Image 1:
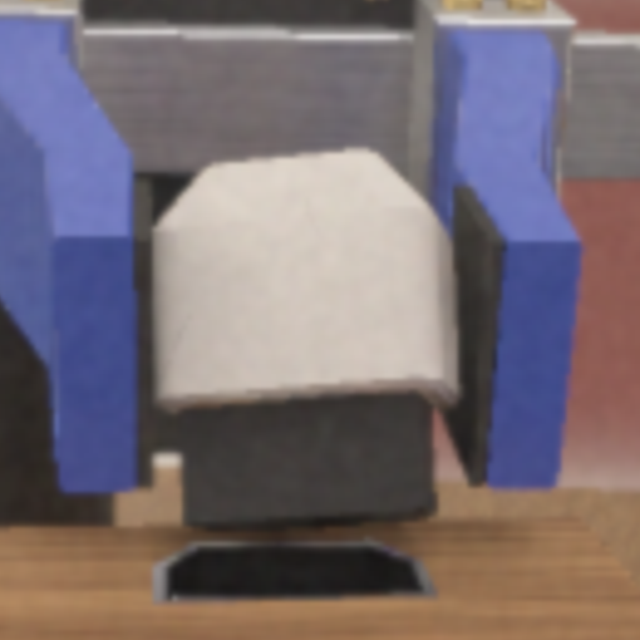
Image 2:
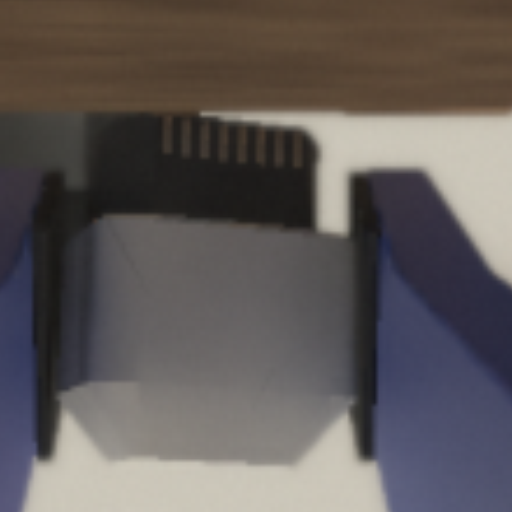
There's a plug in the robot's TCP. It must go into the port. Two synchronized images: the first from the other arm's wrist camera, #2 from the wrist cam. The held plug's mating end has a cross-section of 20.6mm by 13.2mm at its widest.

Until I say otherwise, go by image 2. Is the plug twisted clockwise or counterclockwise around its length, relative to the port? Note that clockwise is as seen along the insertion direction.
clockwise

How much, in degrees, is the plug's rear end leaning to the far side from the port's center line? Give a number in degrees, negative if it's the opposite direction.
-21

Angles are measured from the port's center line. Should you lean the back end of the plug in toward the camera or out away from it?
away

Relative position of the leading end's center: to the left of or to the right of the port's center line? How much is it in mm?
3 mm right

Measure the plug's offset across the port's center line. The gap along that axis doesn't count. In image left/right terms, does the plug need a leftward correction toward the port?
Yes

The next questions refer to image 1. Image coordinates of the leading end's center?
(318, 523)

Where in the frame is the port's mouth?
(289, 570)

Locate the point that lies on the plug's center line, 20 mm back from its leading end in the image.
(306, 294)

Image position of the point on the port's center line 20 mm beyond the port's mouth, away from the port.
(291, 338)

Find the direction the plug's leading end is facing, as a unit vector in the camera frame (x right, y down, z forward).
[0.05, 1.00, -0.06]

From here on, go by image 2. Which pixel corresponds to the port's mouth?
(185, 97)

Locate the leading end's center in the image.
(213, 134)

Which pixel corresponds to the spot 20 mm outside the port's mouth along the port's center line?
(182, 302)

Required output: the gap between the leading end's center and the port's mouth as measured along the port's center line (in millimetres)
3

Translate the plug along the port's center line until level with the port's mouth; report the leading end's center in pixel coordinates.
(213, 100)

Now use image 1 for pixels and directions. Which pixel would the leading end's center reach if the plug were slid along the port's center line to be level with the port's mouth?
(317, 558)

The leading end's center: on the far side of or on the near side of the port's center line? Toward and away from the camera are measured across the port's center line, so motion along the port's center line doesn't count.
far side
